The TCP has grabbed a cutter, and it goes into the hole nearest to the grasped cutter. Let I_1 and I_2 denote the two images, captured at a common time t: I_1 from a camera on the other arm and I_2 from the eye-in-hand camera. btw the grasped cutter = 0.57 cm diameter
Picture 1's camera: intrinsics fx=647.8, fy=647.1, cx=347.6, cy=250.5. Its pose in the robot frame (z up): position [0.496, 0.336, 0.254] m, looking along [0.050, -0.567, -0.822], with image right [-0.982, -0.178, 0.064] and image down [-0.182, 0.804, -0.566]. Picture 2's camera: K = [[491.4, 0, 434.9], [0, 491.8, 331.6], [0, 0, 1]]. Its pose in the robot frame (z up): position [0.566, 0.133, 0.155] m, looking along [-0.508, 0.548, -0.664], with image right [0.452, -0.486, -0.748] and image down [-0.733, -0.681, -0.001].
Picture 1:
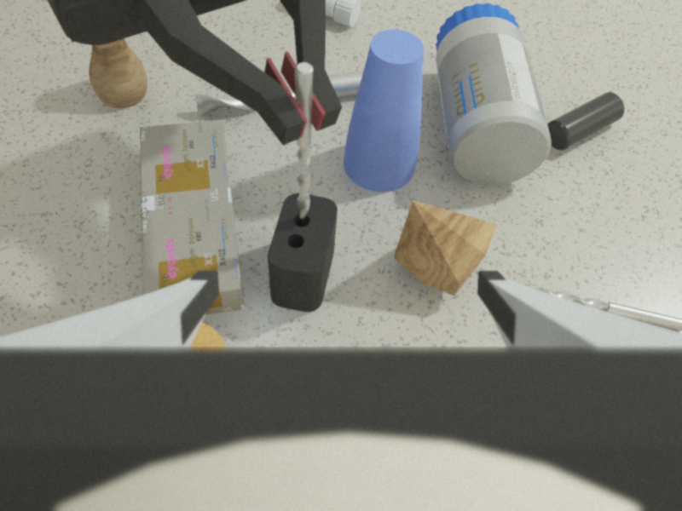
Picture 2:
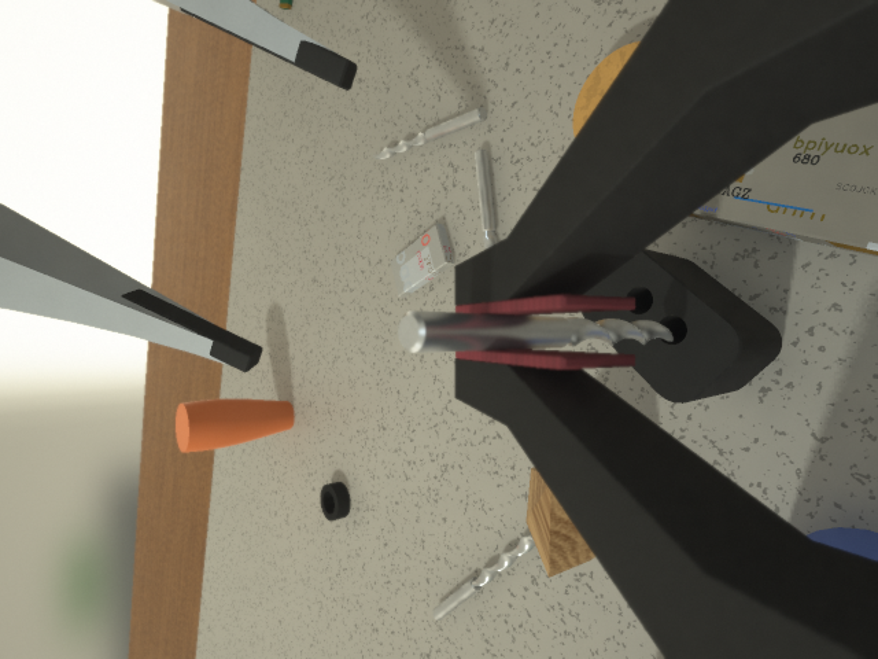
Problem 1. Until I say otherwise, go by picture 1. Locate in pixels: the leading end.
[302, 213]
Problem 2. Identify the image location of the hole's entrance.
[301, 220]
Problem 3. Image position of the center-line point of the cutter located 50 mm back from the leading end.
[303, 128]
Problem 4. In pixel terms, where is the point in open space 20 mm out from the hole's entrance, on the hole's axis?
[301, 190]
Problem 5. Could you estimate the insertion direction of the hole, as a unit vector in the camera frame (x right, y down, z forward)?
[-0.06, 0.57, 0.82]
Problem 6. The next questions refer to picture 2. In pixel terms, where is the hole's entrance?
[671, 330]
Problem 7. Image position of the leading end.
[664, 332]
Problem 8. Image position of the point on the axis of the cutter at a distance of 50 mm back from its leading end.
[535, 332]
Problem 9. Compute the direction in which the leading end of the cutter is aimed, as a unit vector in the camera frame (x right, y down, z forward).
[0.75, 0.00, 0.66]
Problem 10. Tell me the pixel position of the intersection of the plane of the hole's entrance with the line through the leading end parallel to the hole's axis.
[671, 332]
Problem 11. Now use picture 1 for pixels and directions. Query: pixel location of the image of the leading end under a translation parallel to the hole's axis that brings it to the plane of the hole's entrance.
[302, 219]
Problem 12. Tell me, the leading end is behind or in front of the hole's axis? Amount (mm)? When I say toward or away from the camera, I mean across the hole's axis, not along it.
Behind, 0.3 mm
